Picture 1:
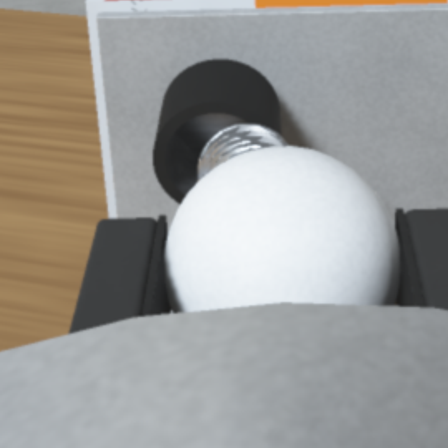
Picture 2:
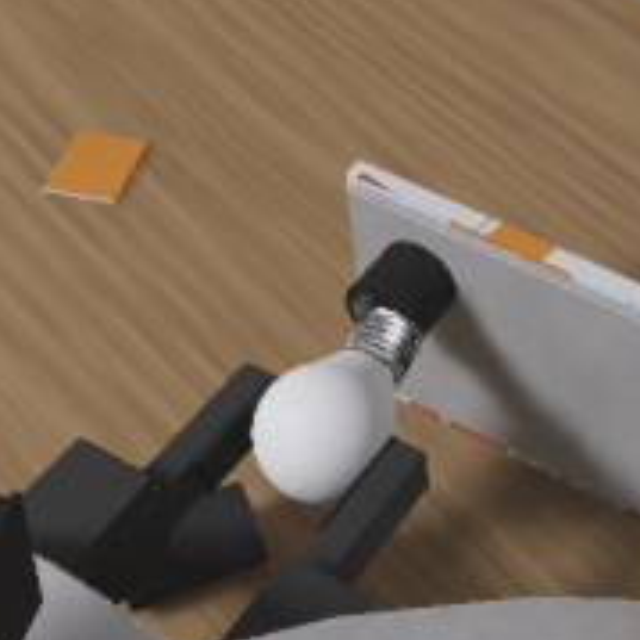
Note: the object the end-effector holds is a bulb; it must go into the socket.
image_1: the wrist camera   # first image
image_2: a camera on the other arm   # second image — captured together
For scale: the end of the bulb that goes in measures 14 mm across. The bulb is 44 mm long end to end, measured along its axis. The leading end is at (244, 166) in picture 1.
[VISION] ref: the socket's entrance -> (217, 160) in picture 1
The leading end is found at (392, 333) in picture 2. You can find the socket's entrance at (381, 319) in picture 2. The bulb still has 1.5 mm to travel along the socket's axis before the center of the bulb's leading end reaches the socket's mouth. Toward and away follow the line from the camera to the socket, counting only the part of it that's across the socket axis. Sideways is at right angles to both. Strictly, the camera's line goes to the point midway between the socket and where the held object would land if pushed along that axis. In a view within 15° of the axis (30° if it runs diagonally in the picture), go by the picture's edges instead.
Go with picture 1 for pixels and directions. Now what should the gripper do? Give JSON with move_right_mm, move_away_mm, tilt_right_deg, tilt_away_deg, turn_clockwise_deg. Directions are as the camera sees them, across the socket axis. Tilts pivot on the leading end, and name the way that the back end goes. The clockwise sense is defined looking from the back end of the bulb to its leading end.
{"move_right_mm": -4.0, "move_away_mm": 0.0, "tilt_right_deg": -9, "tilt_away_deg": 8, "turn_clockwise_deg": 0}
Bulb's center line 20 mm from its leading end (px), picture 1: (267, 225)
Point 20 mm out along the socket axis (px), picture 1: (211, 237)
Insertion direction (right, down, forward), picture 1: [-0.03, -0.42, 0.91]
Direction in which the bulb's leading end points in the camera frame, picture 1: [-0.20, -0.29, 0.94]
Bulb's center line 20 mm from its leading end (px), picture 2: (349, 396)
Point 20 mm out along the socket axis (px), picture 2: (323, 384)
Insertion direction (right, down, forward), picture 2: [0.50, -0.64, 0.58]
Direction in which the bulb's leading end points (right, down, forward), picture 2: [0.34, -0.61, 0.71]
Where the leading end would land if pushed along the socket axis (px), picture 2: (396, 328)
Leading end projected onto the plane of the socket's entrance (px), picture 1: (245, 161)
